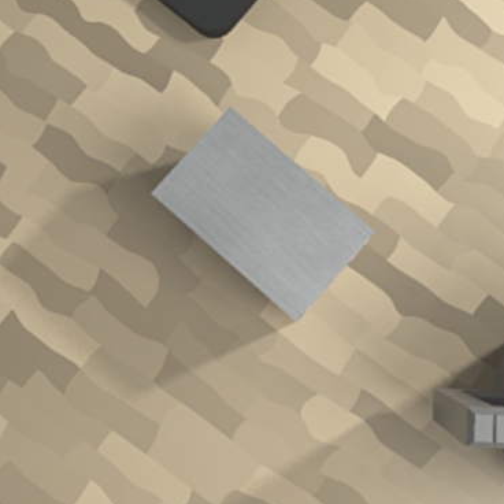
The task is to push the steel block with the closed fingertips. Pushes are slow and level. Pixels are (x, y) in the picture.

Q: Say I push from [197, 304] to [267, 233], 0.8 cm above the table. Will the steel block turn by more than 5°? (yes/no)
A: no
